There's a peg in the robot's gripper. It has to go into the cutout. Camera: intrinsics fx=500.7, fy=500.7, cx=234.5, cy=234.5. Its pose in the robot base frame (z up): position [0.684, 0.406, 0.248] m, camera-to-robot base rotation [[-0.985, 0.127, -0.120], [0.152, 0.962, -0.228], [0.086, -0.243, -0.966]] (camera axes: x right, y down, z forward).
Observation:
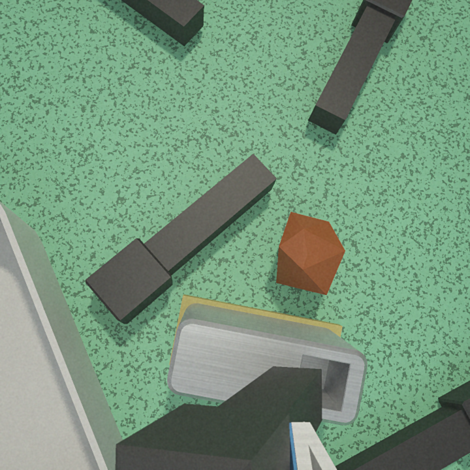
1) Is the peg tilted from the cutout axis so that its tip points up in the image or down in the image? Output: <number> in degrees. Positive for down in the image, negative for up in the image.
3
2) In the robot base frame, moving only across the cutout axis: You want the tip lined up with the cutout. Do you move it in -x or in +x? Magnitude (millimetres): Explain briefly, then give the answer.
Move right ≈ 11.7 mm, along [-0.99, 0.14, 0.04]
Move down in the image ≈ 0.7 mm, along [0.13, 0.97, -0.22]
x: 11.7 × -0.99 + 0.7 × 0.13 = -11.5 mm
Final answer: -x, 11.5 mm
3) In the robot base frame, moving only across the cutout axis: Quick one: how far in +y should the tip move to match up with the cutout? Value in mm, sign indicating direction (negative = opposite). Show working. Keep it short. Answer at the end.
Move right ≈ 11.7 mm, along [-0.99, 0.14, 0.04]
Move down in the image ≈ 0.7 mm, along [0.13, 0.97, -0.22]
y: 11.7 × 0.14 + 0.7 × 0.97 = 2.3 mm
Final answer: 2.3
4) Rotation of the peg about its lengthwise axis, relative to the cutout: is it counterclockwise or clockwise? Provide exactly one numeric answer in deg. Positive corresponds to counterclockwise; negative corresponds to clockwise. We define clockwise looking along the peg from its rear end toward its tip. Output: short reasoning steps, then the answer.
Across its tip, its midline runs from (273, 390) to (322, 394)
Matched to the cutout, that would run from (273, 385) to (321, 399)
So it's rolled about 12° counterclockwise
Final answer: 12
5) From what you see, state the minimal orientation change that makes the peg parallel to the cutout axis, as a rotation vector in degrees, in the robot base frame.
[-6, -19, 5]
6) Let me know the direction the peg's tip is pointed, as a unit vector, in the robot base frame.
[-0.41, -0.09, -0.91]
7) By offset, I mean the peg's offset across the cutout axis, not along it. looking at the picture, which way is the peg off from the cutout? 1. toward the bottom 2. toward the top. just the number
2
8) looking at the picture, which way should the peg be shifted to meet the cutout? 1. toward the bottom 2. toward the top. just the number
1
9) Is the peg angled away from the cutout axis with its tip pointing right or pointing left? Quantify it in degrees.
Right, 20°
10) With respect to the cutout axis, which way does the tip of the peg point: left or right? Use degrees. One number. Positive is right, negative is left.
20
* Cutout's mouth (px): (322, 383)
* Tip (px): (297, 392)
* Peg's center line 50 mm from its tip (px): (259, 436)
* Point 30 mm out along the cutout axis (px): (342, 409)
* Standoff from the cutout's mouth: 13.5 mm
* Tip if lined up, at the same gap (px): (330, 394)
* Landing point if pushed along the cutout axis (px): (291, 382)
